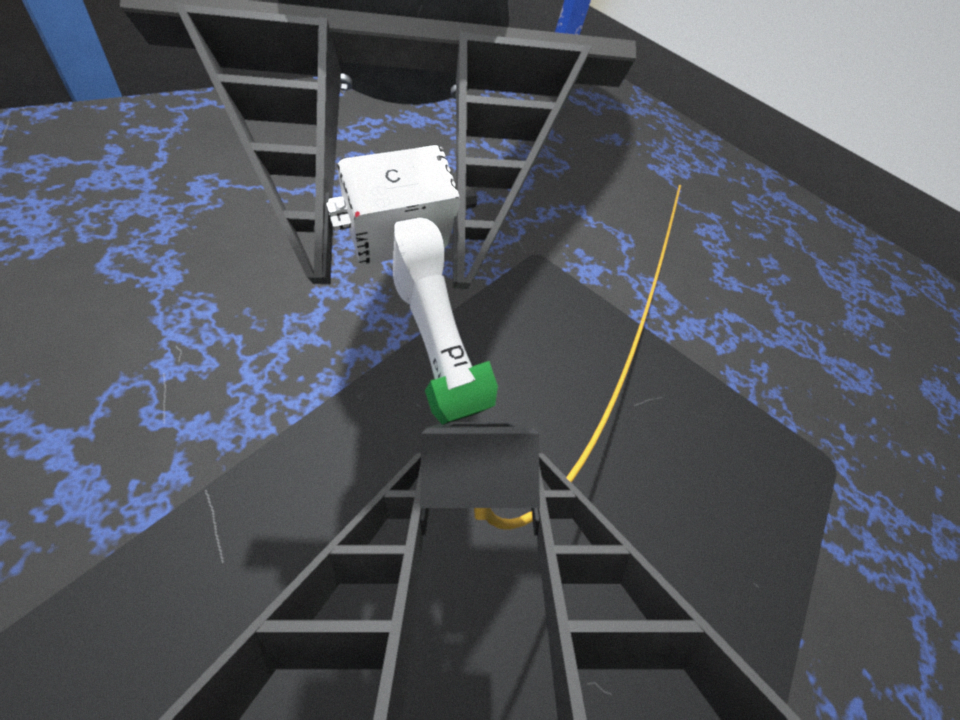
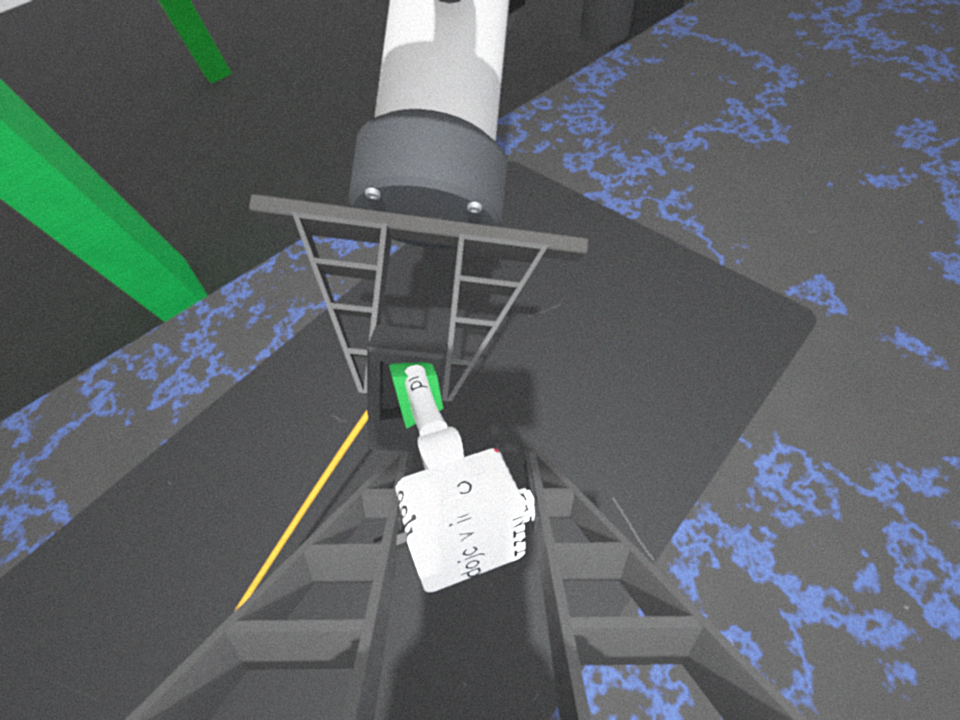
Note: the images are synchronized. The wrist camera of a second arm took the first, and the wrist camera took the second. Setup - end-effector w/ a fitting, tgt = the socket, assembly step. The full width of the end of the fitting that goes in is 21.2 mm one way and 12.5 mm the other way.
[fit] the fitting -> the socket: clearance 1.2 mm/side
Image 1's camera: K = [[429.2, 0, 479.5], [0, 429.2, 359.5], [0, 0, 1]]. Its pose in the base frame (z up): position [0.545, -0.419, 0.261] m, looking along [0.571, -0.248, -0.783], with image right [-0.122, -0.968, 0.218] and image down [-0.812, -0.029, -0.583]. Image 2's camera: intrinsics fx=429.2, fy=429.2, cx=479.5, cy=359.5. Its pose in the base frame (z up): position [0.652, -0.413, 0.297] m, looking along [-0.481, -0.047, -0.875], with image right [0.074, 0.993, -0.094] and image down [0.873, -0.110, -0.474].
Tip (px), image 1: (466, 416)
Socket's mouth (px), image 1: (481, 425)
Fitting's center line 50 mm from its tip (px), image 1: (402, 220)
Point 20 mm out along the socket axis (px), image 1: (481, 344)
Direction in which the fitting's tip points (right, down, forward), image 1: [0.32, 0.94, -0.14]
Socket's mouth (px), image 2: (402, 394)
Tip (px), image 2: (413, 379)
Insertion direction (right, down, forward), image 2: [-0.02, -0.53, 0.85]
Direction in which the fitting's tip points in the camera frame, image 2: [-0.33, -0.56, 0.76]
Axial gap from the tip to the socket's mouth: 2.2 mm
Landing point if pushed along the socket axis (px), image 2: (414, 376)
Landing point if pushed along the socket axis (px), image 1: (465, 426)
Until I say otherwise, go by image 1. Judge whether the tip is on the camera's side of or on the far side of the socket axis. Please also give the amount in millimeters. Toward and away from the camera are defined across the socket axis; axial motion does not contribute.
Camera's side, 7.7 mm
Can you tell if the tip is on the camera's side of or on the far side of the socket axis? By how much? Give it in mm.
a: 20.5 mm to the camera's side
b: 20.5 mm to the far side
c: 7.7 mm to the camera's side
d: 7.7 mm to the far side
c
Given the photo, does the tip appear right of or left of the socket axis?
Left
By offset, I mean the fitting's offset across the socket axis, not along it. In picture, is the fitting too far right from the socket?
No
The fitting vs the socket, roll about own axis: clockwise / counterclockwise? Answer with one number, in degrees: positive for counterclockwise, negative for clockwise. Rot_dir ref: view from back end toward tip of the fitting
13
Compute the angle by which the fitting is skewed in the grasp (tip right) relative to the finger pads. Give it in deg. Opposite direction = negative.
18
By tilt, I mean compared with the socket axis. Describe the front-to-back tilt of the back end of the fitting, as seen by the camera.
Leaning away from the camera
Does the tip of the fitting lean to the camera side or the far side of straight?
It leans to the camera side, by 2°.
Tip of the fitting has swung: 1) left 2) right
2
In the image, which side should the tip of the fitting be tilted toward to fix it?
Left
